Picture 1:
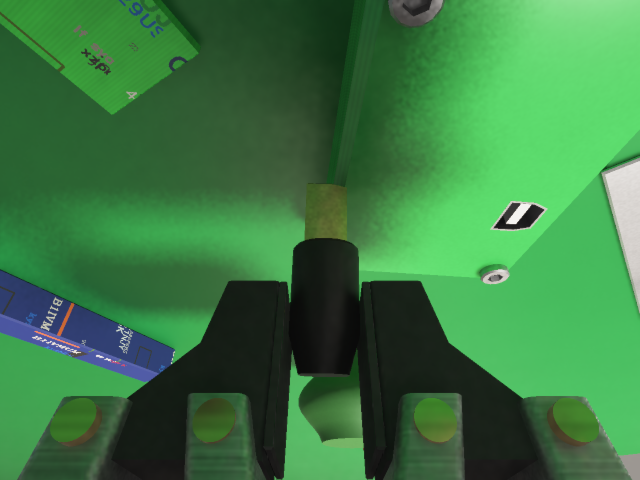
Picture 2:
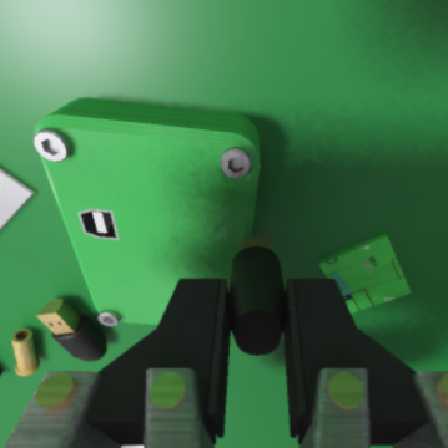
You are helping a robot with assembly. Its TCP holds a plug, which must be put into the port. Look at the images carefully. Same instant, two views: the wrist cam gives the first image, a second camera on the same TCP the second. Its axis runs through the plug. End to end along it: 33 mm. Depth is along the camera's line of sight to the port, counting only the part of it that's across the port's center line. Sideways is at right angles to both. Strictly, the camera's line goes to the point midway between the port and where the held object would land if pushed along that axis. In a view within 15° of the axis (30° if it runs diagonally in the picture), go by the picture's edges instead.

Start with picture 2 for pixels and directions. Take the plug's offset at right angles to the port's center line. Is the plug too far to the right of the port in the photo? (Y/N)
Y

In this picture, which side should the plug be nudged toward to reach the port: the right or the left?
It should be nudged toward the left.

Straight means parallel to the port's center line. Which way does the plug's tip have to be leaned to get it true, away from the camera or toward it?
Toward

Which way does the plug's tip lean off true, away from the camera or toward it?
Away

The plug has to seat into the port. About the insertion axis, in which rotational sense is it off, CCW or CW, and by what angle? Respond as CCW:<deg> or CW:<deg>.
CCW:6

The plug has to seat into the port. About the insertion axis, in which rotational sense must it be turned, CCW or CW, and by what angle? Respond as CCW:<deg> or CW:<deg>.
CW:6

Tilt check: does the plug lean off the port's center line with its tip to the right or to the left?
Right

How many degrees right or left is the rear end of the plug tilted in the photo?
5° left.
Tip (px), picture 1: (326, 193)
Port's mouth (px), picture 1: (519, 217)
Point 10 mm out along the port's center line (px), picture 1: (535, 257)
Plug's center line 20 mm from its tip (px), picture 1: (325, 296)
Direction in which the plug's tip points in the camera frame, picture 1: [0.02, -0.92, 0.39]
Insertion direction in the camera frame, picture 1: [0.01, -0.80, 0.60]
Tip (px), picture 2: (255, 249)
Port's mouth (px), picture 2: (98, 224)
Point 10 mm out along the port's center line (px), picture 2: (81, 249)
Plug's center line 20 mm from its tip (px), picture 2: (256, 292)
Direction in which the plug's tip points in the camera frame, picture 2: [-0.02, -0.43, 0.90]
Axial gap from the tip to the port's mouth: 1.1 mm
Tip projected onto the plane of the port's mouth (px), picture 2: (255, 247)
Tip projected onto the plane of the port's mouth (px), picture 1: (326, 189)
